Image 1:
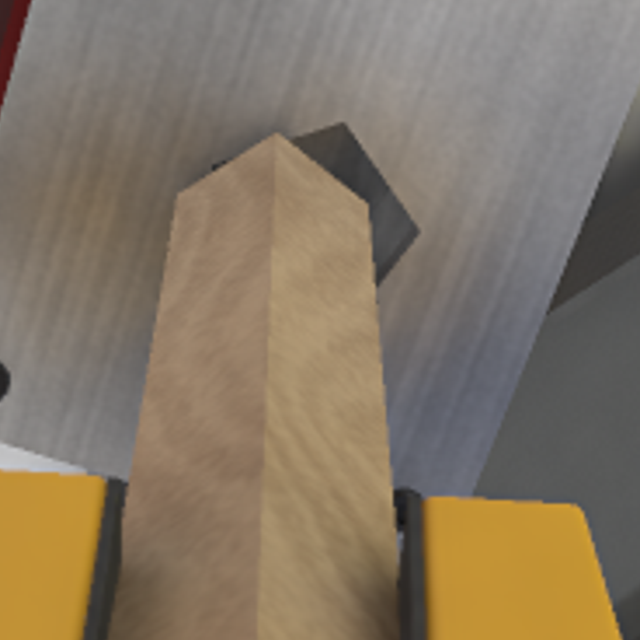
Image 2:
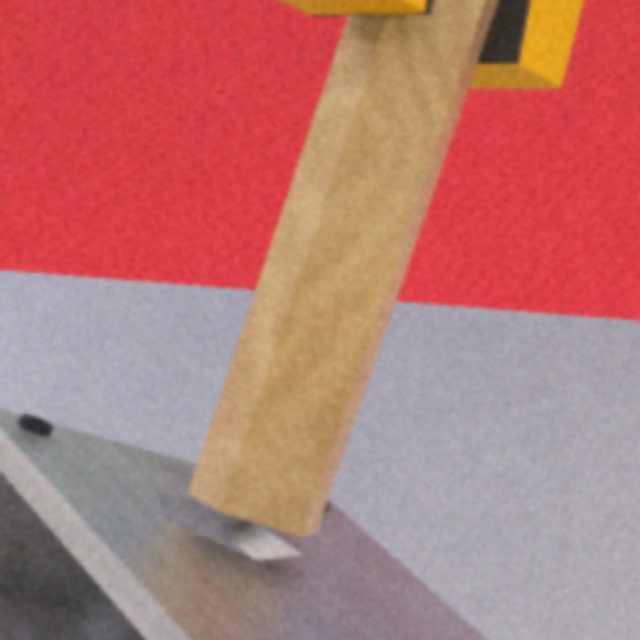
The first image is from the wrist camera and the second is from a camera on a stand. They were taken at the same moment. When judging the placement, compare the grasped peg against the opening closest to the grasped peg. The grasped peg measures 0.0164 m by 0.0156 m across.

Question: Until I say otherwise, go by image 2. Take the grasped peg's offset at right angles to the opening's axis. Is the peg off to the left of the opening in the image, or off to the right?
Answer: It's off to the right.
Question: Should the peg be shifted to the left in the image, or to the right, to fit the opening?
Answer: It should be shifted to the left.
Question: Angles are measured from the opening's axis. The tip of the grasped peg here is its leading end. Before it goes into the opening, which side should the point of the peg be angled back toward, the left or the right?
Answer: It should be angled back toward the left.
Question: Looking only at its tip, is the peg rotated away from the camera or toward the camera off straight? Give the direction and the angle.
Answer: Toward the camera, 6.8°
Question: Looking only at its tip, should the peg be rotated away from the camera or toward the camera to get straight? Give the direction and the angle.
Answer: Away from the camera, 6.8°
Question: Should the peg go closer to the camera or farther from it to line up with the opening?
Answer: Closer
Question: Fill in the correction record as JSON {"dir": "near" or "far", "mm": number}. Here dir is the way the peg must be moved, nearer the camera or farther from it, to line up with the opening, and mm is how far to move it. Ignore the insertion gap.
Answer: {"dir": "near", "mm": 2}
